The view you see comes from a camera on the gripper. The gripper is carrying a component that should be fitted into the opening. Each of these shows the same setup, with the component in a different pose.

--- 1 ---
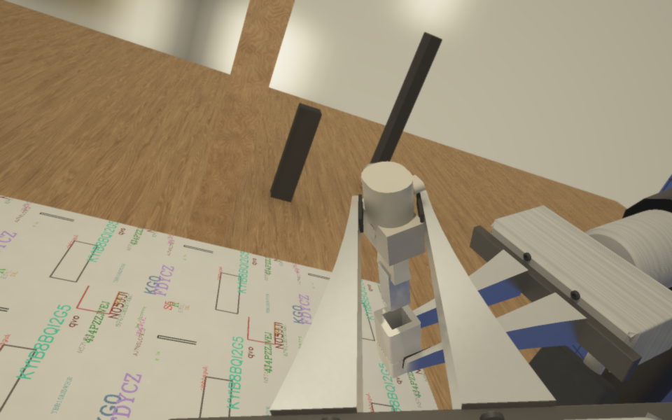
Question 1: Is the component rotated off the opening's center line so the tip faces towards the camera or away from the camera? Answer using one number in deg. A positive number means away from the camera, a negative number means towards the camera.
0
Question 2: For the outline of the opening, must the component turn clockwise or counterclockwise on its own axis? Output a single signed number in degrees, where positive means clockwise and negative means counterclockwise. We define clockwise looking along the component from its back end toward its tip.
0
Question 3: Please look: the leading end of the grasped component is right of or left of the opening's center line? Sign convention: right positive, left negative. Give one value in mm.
0.0
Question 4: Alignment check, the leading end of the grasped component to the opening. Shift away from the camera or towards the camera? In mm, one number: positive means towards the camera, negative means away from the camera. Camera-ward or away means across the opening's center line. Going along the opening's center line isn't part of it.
-0.1
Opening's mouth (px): (396, 317)

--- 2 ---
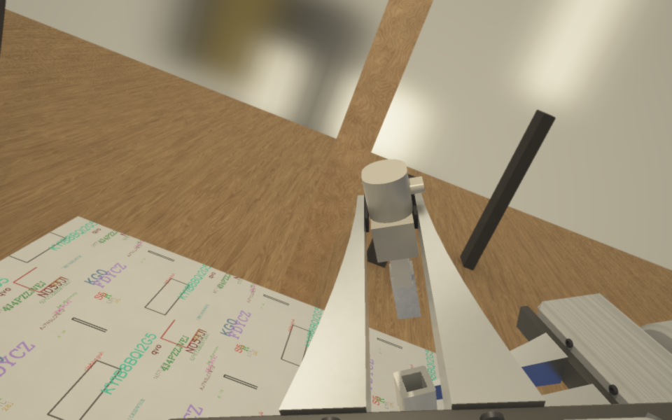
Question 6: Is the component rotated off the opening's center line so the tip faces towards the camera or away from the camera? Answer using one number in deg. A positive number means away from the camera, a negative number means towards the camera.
+1
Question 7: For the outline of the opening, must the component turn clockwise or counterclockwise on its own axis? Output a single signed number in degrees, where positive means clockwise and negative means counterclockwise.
-13
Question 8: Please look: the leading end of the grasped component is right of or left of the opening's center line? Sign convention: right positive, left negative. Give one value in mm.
+0.9
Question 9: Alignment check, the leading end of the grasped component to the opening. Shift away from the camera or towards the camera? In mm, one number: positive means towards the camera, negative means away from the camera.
-3.6
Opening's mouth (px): (414, 381)
